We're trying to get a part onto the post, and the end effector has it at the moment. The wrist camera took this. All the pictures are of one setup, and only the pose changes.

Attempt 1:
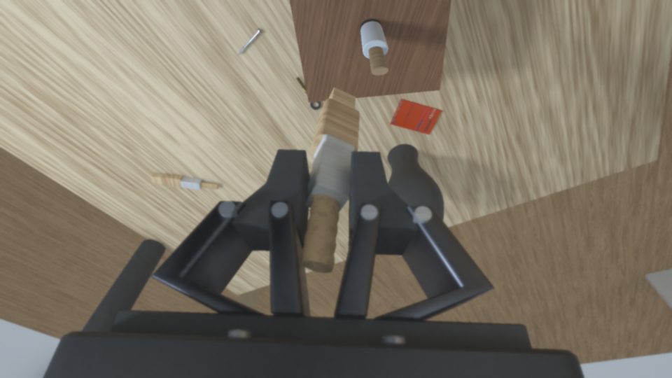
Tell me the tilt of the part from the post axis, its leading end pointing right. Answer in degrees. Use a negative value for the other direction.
3
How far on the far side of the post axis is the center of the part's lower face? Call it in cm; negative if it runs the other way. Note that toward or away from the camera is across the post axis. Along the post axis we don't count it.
1.07
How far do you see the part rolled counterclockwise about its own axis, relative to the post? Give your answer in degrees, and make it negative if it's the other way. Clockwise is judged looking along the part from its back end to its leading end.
-31

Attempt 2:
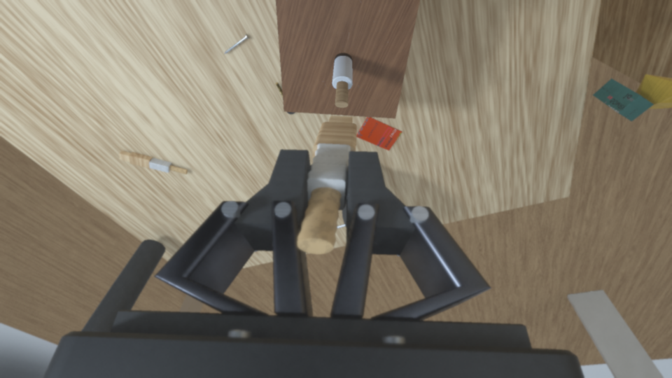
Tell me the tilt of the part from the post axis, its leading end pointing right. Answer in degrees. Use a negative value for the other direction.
3
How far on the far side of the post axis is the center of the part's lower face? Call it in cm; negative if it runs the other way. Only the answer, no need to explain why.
-0.34
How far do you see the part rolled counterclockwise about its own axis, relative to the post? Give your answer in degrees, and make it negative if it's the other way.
2

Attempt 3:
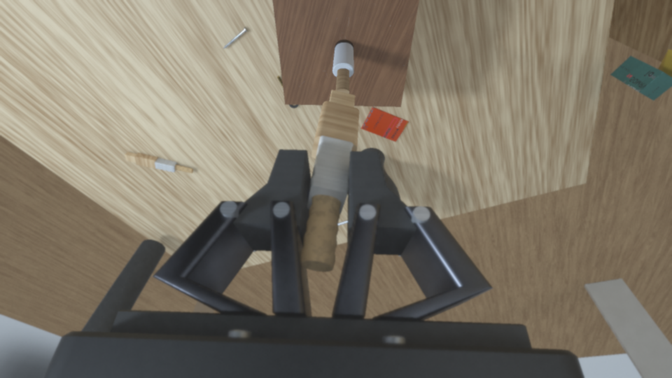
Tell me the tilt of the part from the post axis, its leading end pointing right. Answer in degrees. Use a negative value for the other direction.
3
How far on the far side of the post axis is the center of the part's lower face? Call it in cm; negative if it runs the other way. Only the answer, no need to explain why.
-0.72
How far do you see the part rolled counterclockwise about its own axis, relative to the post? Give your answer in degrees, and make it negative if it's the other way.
-12

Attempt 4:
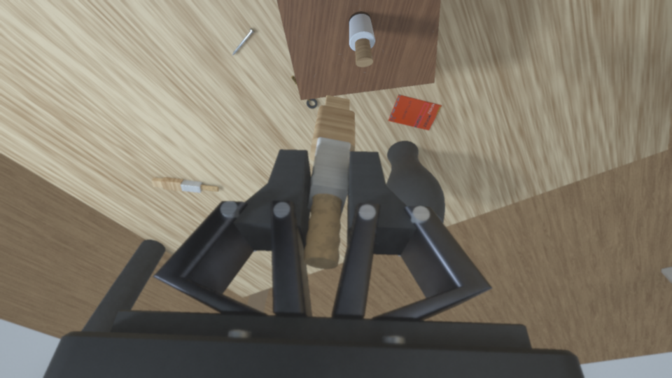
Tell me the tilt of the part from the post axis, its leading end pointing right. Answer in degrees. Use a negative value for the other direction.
1
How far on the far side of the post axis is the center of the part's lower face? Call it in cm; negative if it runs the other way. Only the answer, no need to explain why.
2.05
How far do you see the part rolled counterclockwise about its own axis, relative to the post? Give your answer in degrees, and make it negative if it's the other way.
-19

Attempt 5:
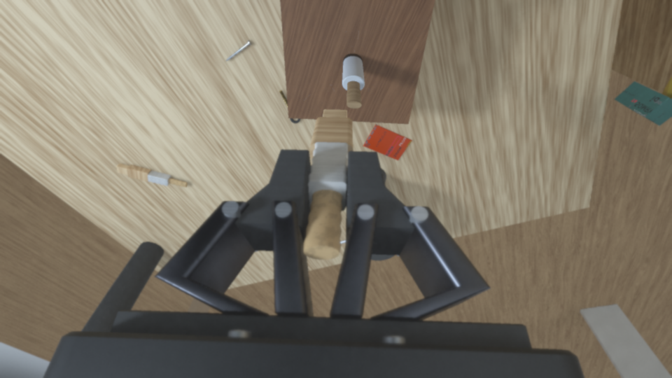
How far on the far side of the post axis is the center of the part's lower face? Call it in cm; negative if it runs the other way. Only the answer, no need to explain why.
0.26
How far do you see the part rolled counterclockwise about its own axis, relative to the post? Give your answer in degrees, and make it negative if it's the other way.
2
